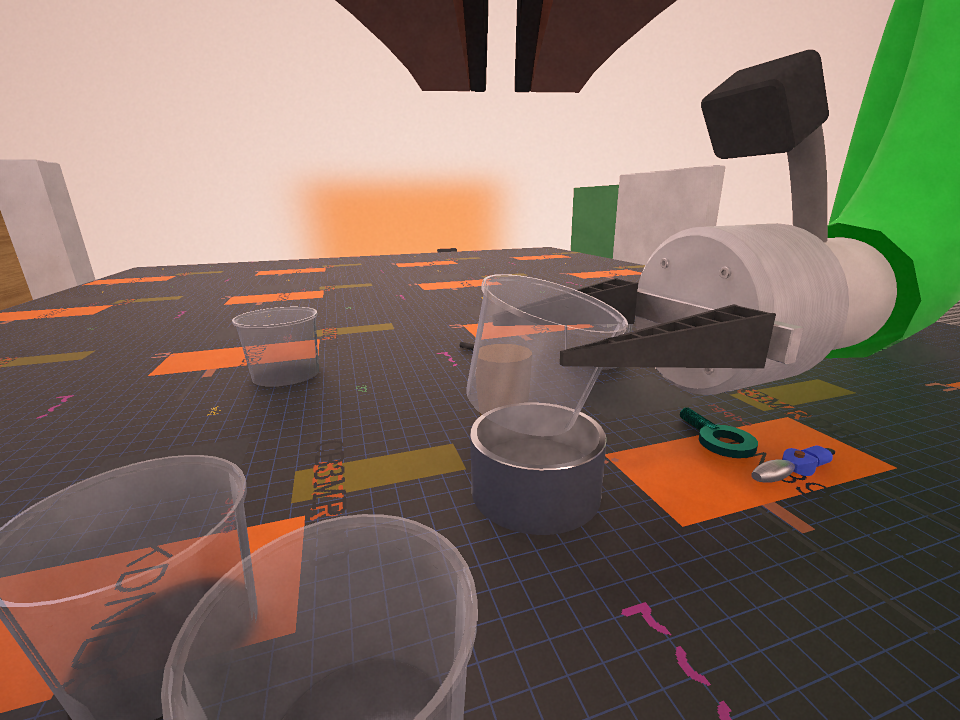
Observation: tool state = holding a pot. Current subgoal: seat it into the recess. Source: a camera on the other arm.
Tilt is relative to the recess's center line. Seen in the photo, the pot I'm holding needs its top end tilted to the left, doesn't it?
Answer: Yes
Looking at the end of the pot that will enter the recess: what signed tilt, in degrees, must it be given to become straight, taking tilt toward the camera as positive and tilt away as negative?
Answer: 4°
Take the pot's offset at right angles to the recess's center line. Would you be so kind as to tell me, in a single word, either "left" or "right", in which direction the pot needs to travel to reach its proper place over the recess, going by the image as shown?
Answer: right
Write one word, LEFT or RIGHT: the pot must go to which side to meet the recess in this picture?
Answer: RIGHT
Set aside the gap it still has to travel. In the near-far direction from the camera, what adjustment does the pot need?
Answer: Move it nearer the camera.
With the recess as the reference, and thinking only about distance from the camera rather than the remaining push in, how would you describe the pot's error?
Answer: Further from the camera than the target
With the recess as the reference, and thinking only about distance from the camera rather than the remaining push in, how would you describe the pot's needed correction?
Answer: Closer to the camera
